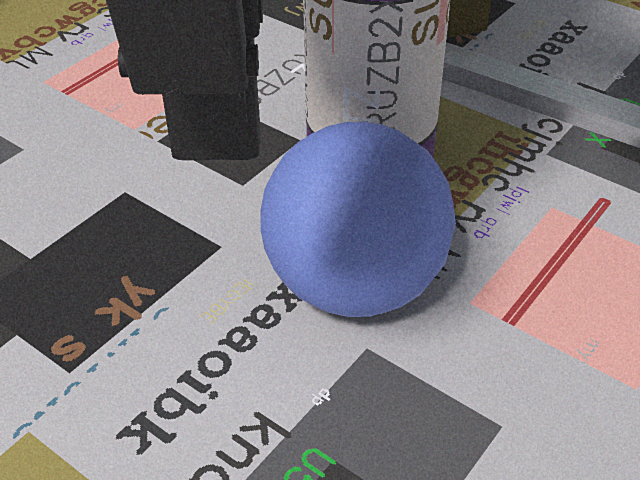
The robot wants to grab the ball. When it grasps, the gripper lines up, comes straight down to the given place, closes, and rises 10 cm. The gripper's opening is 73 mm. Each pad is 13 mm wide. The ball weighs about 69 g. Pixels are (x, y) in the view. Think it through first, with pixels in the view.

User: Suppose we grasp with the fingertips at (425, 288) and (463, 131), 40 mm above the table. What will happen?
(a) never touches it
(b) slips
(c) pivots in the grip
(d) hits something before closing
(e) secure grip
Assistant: Way in: clear.
The fingers overlap it by 12 mm from their tips.
They meet a corner or a slope.
That's too steep for friction to hold.
Answer: b
